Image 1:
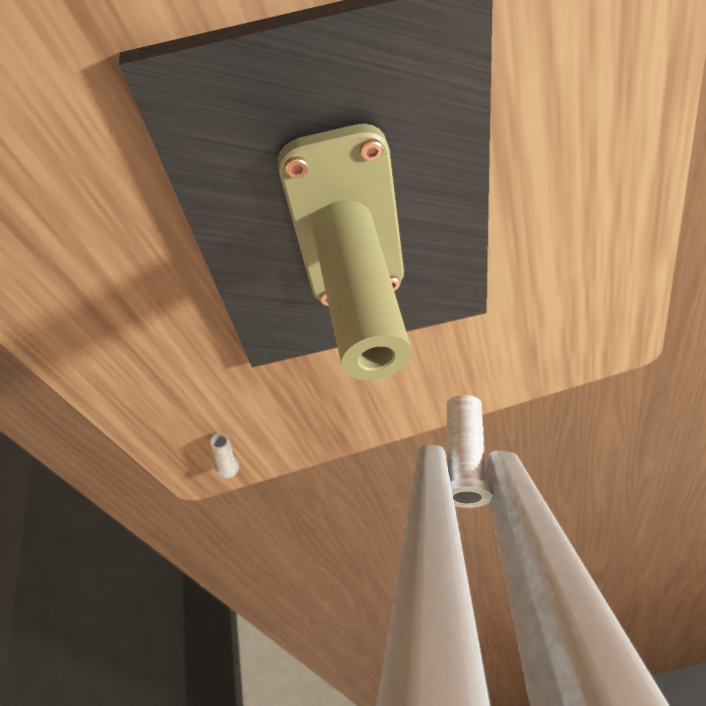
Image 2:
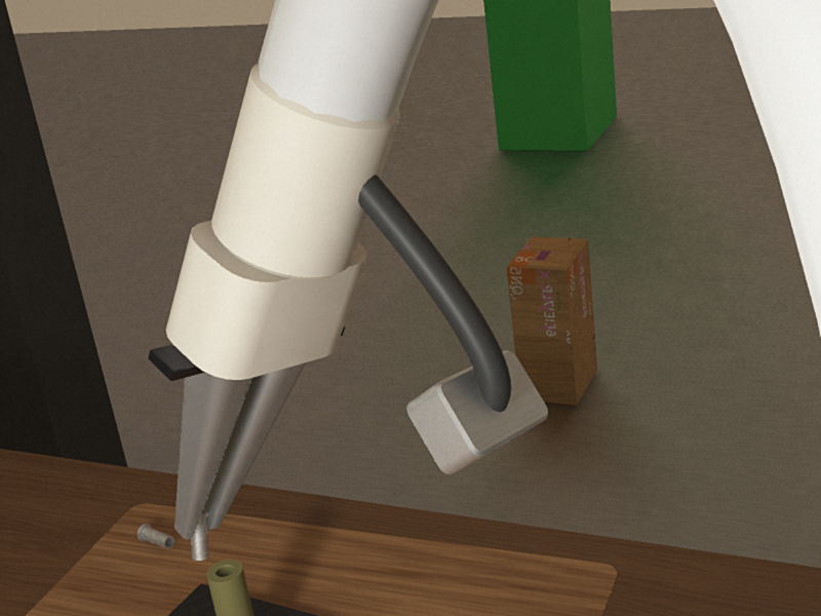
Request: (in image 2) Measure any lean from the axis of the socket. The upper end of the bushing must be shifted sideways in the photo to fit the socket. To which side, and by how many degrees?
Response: Left, 9°
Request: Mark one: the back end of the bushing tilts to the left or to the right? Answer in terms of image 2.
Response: right
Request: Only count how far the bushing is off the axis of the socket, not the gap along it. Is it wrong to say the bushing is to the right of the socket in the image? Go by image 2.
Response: Yes
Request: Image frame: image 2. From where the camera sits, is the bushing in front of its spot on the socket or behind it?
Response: in front
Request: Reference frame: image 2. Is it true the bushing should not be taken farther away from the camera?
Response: No
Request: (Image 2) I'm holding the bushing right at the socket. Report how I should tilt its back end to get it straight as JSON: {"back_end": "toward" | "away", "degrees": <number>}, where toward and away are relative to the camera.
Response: {"back_end": "toward", "degrees": 11}
